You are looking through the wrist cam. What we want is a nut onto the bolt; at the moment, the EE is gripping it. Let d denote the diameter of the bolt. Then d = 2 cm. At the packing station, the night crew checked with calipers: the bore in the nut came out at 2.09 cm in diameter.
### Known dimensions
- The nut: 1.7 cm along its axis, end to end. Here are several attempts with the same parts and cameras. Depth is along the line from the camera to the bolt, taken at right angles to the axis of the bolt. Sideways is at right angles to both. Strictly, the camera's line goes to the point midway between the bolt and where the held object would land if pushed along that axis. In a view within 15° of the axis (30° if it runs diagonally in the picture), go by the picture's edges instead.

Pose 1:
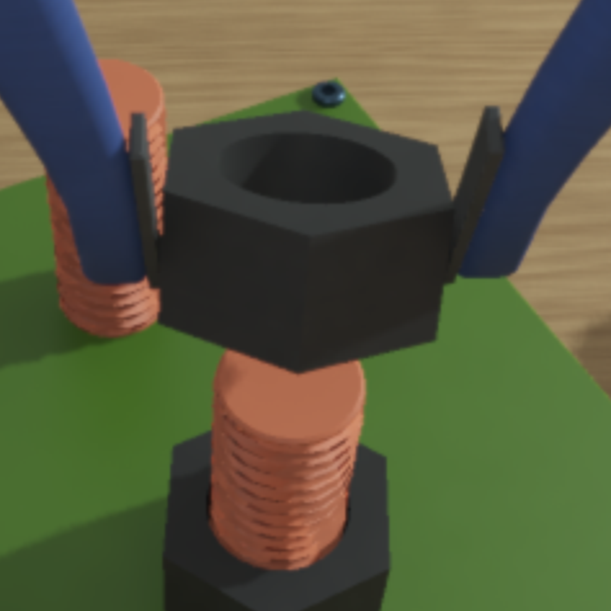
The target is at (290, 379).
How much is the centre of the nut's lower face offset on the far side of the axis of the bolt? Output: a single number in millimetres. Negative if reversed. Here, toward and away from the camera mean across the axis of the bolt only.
2
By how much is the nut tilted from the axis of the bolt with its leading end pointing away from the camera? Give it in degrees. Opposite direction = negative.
-22

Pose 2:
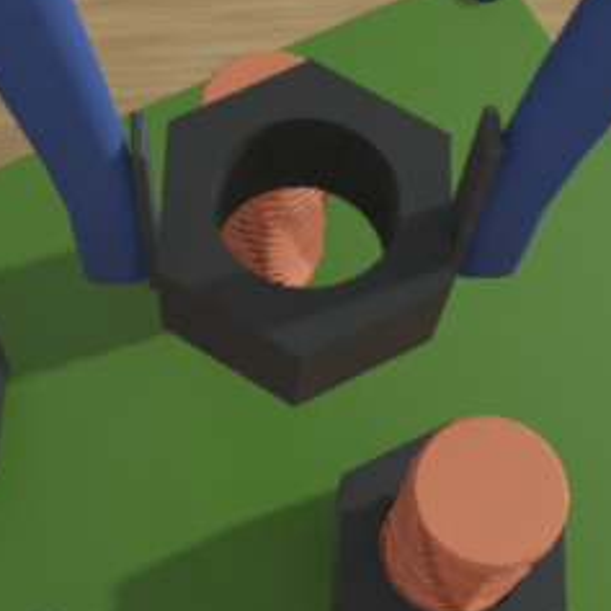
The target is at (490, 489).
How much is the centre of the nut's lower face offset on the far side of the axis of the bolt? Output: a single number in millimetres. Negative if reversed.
16
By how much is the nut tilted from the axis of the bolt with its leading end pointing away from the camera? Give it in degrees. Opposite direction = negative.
-1

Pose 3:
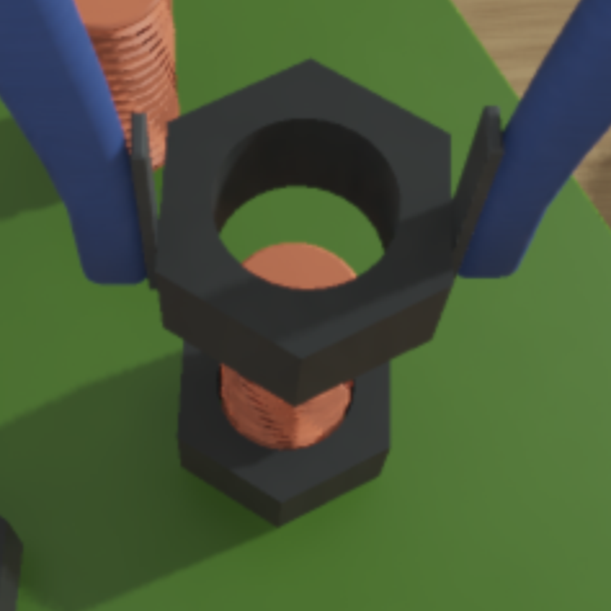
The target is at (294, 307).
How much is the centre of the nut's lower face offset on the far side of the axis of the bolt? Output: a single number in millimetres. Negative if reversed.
0
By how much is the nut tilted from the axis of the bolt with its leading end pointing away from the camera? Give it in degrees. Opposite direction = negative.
0

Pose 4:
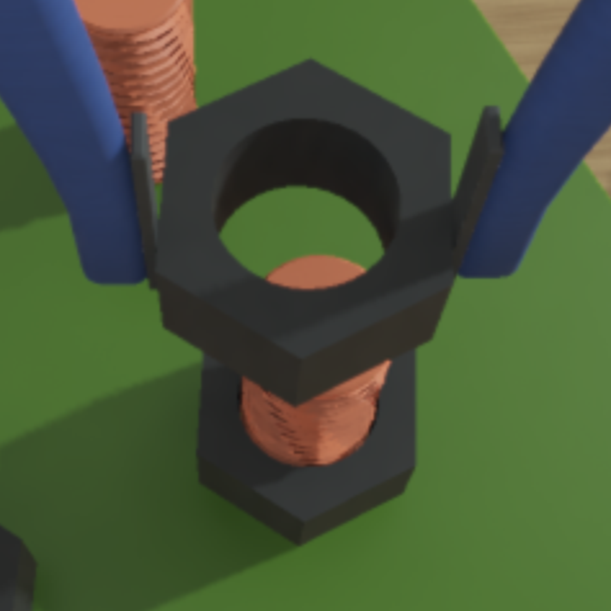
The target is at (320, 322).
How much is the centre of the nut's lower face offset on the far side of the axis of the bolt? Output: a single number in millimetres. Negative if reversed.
3
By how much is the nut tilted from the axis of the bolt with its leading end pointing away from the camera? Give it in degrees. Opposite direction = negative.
0

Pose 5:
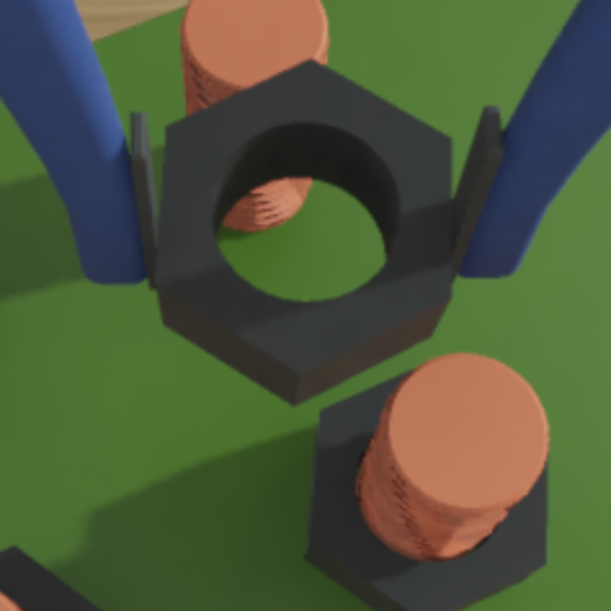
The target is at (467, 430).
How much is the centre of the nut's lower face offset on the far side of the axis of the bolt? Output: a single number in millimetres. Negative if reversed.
14
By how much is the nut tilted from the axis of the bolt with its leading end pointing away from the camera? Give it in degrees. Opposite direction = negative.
3

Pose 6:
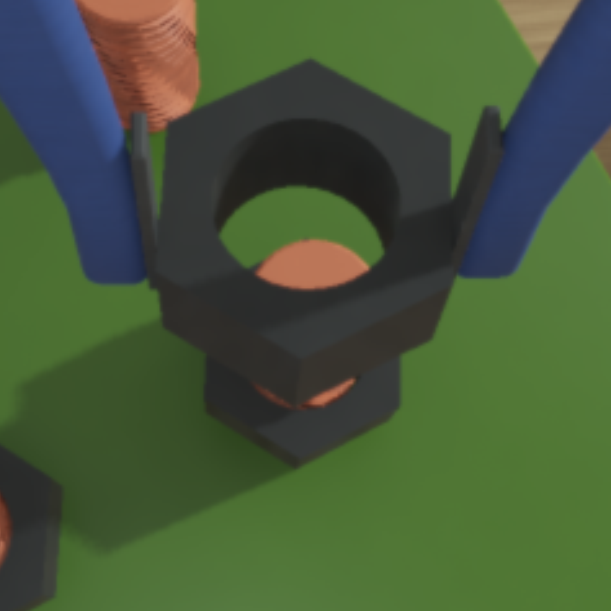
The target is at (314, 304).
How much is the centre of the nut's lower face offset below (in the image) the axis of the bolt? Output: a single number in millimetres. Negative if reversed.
1
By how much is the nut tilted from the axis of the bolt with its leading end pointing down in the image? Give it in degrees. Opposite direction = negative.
9

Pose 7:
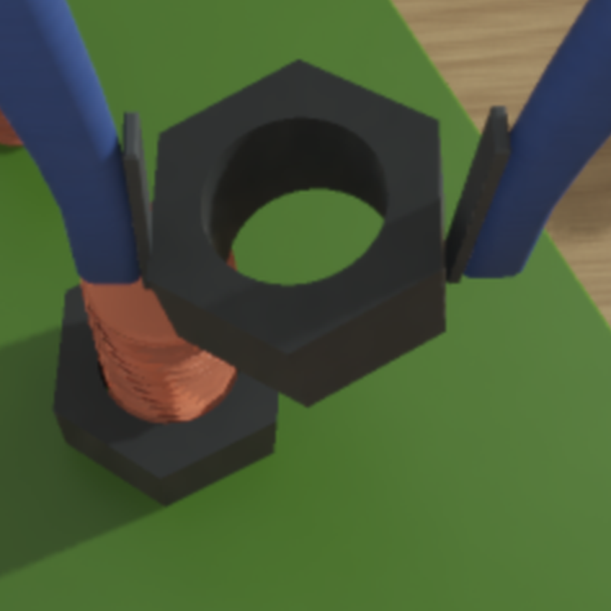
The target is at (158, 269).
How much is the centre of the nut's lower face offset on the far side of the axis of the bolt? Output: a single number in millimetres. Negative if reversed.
-1
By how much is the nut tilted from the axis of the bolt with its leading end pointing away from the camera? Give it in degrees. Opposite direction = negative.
-2

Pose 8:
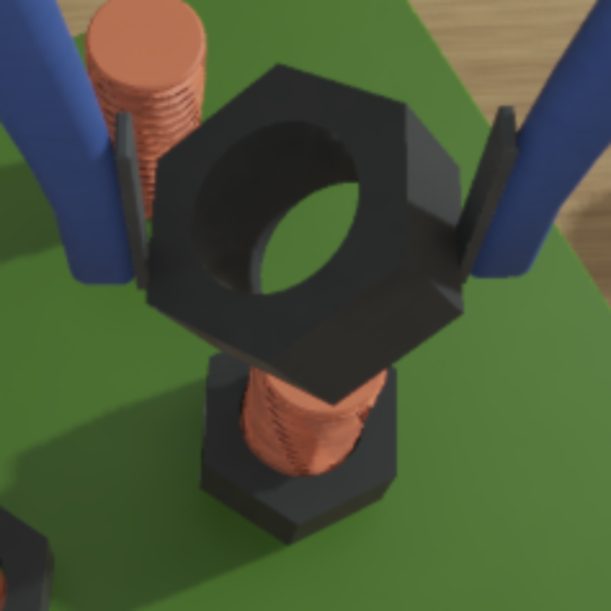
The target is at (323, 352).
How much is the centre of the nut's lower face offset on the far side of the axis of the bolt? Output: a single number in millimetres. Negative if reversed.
-2
